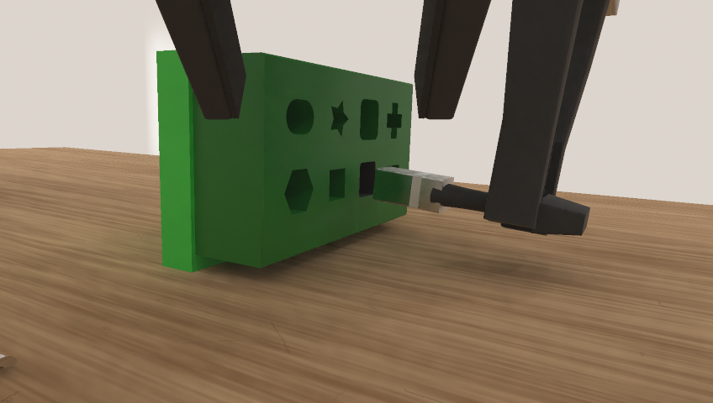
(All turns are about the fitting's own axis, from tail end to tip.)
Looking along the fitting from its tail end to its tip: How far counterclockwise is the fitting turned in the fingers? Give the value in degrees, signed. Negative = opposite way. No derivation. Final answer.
14
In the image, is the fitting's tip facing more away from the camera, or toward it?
away
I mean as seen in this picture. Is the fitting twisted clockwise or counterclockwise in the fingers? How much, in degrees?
14 degrees counterclockwise
